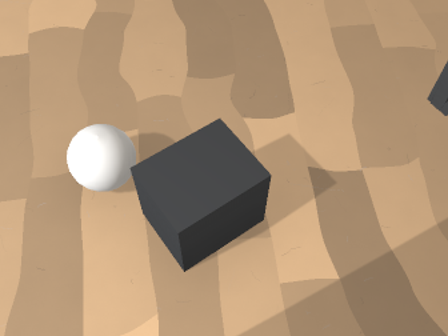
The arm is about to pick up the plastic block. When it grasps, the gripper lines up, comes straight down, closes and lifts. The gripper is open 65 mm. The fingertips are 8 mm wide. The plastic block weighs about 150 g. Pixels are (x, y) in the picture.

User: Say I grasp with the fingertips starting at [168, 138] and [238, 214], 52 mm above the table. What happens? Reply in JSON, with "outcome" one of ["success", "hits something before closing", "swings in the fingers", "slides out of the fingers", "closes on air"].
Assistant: {"outcome": "success"}
